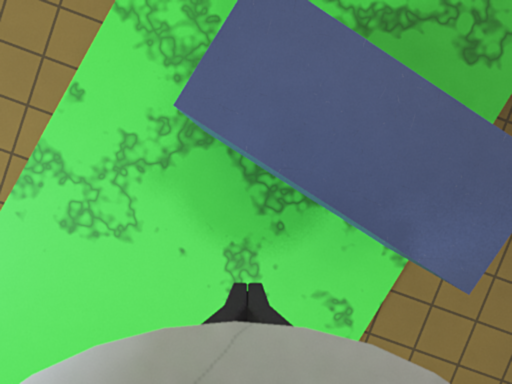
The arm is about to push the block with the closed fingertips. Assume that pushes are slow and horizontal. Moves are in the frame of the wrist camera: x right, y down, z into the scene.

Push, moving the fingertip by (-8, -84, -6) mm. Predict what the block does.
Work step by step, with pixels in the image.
The push goes from (247, 303) to (225, 95).
In the image, it goes mostly up.
The center of mass is at (338, 144). Projected to the push's height, it's at (356, 139).
The push's line passes left of the center of mass.
Pushing up, left of the center of mass, turns it clockwise.
Answer: It slides, and turns clockwise by about 20° (seen from above).

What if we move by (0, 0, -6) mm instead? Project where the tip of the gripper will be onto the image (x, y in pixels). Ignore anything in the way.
(247, 309)

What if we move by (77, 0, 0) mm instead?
(435, 303)

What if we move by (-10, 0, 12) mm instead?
(225, 295)

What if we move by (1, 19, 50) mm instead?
(252, 308)
